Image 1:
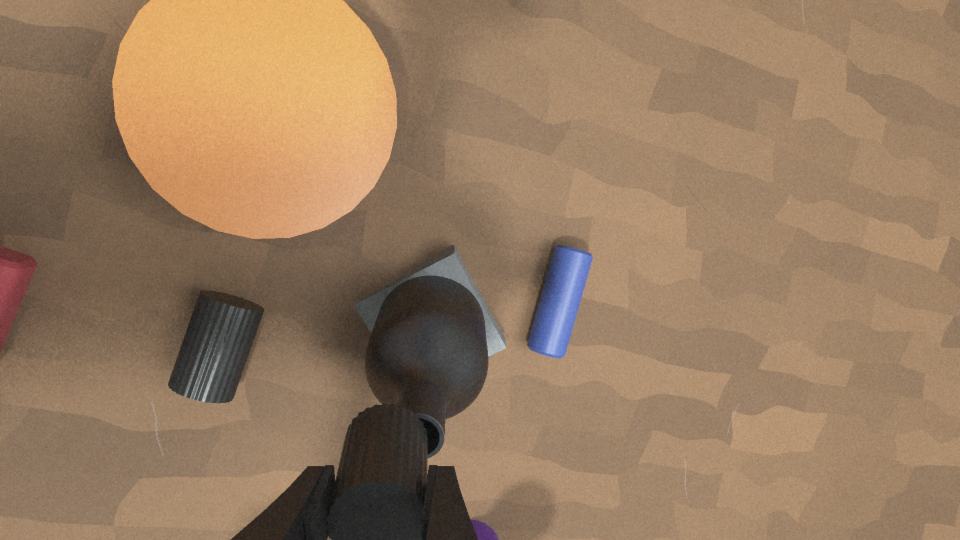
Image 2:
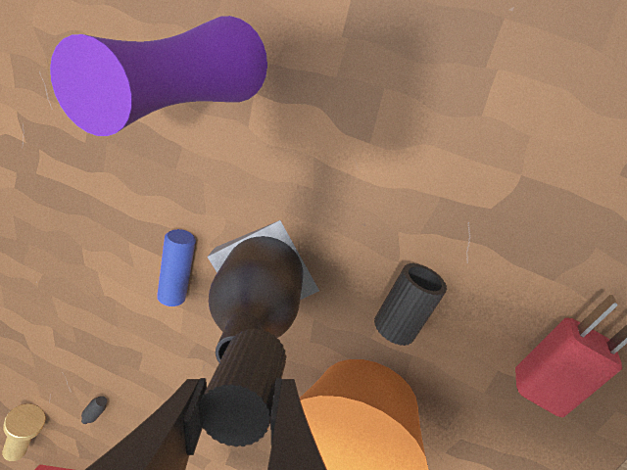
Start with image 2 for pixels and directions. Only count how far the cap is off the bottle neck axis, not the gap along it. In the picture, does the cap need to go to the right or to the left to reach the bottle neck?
It needs to go to the left.
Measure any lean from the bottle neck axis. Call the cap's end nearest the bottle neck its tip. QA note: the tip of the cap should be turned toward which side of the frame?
Left
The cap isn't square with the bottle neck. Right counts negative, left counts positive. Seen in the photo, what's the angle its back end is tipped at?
3°
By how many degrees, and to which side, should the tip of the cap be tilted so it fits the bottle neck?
3° to the left
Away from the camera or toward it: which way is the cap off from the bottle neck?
toward
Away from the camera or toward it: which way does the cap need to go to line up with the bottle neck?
away
